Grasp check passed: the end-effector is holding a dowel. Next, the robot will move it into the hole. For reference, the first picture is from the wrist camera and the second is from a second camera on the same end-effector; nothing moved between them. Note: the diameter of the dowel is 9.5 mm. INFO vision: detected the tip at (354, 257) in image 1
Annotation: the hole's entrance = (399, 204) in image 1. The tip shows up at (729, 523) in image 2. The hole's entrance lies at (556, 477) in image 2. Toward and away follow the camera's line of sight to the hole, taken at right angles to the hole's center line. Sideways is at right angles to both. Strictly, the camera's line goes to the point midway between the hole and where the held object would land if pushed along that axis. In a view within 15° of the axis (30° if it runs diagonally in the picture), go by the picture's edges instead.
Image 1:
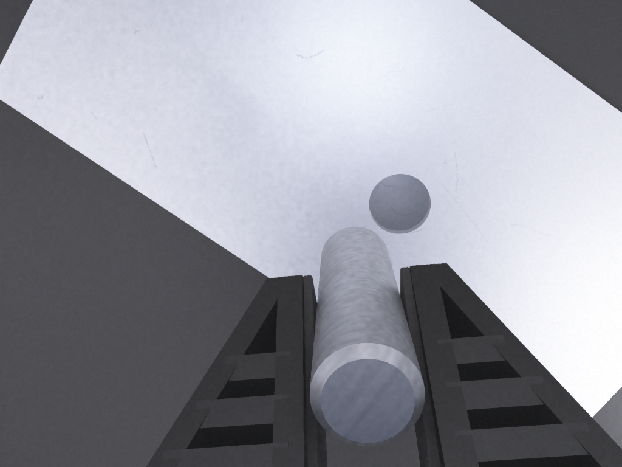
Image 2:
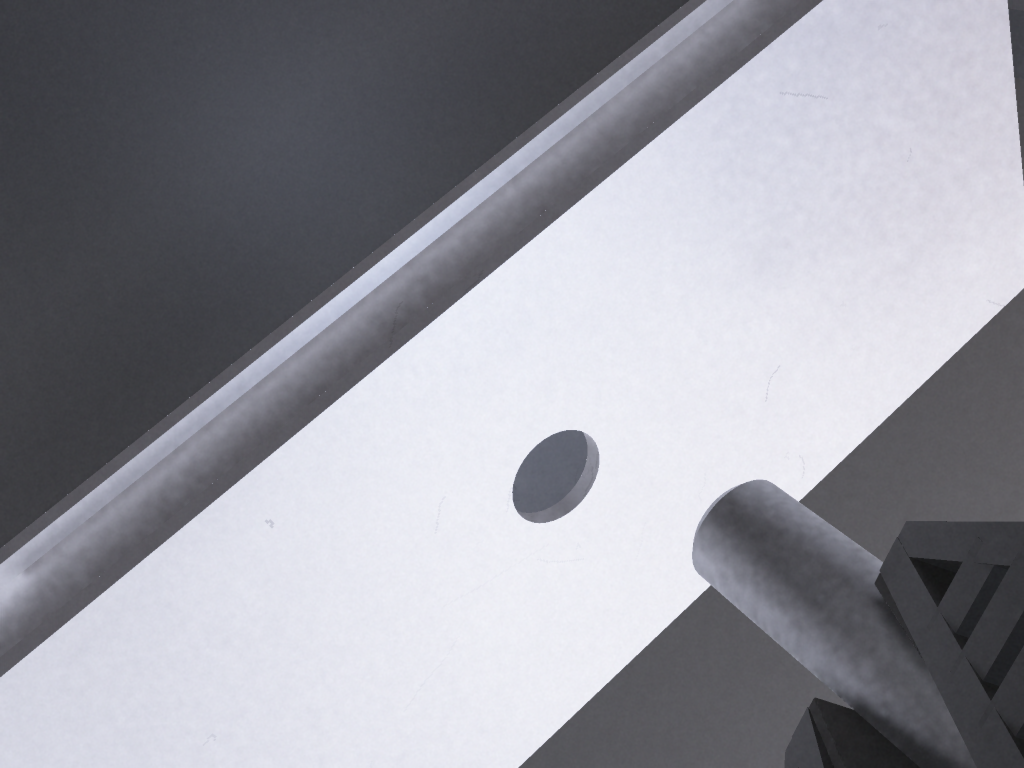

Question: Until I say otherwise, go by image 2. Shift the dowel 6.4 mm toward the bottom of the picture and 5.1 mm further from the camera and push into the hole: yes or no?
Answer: Yes. It's already straight, so go ahead.
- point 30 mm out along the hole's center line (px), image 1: (415, 255)
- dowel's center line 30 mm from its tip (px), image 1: (363, 351)
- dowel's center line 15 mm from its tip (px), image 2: (873, 638)
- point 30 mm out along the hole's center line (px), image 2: (771, 658)
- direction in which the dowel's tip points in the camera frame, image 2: [-0.53, -0.44, 0.73]
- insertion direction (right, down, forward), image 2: [-0.54, -0.41, 0.74]
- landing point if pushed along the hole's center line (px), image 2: (569, 404)
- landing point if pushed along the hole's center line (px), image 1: (355, 218)
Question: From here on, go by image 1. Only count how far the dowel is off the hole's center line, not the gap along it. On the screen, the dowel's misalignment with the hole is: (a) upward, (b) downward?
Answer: (b) downward
